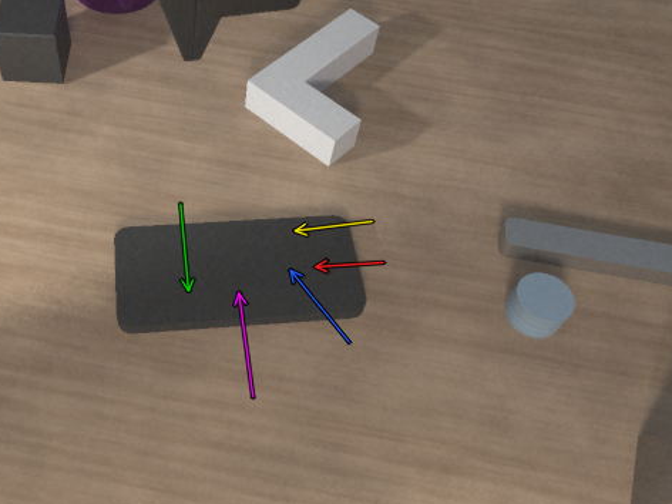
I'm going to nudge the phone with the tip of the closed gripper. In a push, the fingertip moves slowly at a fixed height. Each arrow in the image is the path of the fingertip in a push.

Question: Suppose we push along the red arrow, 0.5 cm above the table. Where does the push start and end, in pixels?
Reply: From (383, 262) to (315, 266)

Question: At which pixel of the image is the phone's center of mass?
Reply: (237, 271)

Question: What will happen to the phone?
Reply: It slides along with almost no turn.
